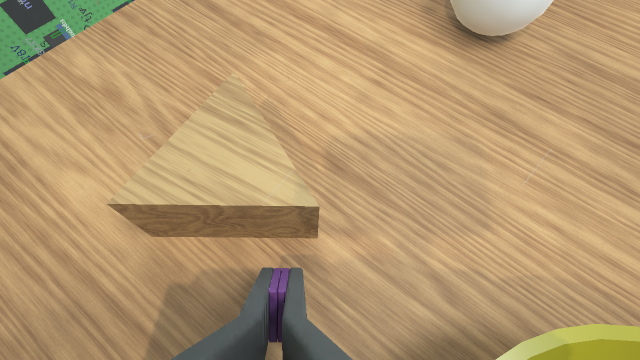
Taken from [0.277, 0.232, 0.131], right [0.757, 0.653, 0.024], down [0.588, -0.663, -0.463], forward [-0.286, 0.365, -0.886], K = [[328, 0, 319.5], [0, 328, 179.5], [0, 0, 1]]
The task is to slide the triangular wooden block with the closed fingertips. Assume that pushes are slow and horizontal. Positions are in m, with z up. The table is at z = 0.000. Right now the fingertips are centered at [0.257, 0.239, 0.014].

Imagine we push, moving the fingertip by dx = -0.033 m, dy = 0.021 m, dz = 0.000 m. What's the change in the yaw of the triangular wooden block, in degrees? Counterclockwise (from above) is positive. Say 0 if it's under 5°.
15
